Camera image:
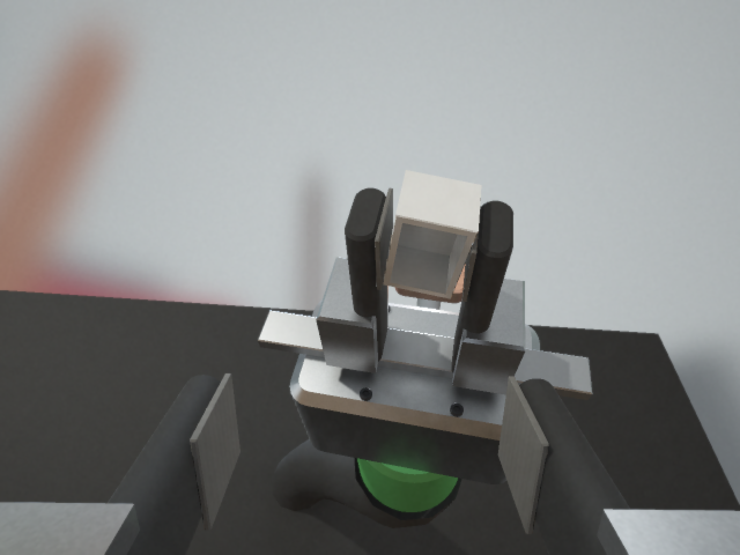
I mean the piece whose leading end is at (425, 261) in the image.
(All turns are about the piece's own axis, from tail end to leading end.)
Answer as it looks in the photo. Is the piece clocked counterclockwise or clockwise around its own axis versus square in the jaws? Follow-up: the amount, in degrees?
clockwise, 8°
